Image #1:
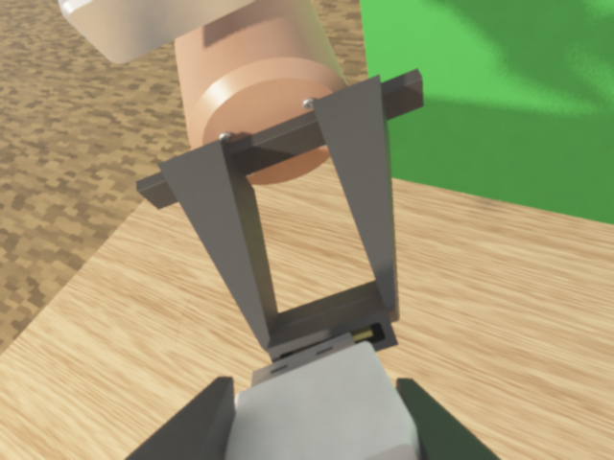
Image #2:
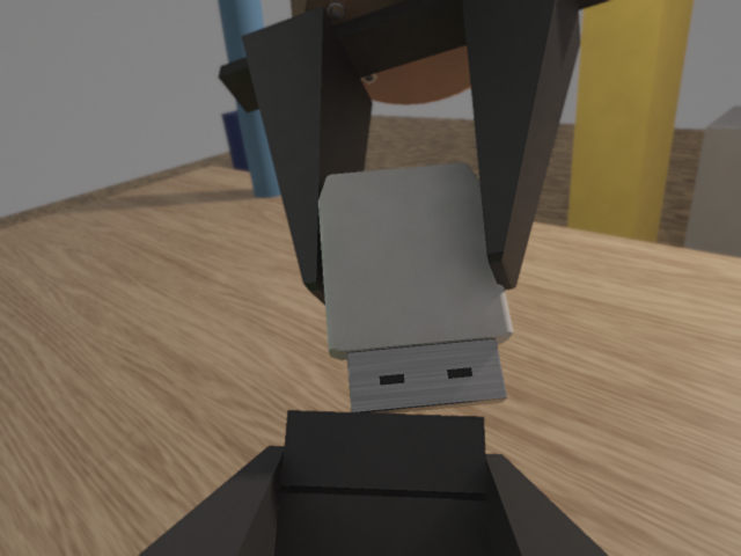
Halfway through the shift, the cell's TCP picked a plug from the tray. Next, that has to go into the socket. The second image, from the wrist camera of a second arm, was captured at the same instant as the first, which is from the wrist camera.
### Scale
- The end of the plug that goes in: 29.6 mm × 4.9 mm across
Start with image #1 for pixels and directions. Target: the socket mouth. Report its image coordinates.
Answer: [331, 347]
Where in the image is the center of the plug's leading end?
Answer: [303, 359]
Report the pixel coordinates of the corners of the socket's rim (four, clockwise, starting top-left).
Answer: [278, 354], [379, 321], [386, 339], [285, 371]
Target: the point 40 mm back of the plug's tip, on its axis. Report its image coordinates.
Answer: [316, 447]
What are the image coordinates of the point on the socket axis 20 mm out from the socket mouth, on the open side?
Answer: [332, 384]
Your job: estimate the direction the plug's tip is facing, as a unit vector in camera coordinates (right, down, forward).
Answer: [-0.06, -0.15, 0.99]
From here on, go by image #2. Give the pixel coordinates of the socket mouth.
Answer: [385, 417]
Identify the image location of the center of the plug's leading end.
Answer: [428, 408]
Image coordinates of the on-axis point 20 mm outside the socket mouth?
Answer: [387, 318]
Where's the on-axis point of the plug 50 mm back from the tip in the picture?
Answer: [398, 186]
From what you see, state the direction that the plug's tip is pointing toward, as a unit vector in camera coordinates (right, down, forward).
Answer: [0.09, 0.92, -0.38]
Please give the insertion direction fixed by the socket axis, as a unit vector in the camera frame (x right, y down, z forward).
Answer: [-0.04, 0.93, -0.38]
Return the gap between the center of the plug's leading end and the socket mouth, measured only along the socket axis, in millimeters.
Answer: 2 mm
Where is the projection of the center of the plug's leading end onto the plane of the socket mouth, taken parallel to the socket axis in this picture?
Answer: [428, 419]
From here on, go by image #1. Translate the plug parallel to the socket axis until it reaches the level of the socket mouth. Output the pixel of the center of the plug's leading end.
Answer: [304, 355]
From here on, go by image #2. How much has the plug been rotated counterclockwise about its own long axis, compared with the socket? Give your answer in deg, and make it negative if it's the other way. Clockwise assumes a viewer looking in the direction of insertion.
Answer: 1
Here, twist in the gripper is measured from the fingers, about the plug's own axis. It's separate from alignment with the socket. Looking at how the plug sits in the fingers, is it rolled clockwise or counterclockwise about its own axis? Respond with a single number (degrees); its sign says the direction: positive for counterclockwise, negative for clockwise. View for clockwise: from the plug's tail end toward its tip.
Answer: 22
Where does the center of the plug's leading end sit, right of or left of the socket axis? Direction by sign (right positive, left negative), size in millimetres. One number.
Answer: 8
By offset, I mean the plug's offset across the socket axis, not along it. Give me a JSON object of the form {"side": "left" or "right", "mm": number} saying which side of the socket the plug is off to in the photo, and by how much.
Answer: {"side": "right", "mm": 8}
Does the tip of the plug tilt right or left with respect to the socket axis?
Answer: right
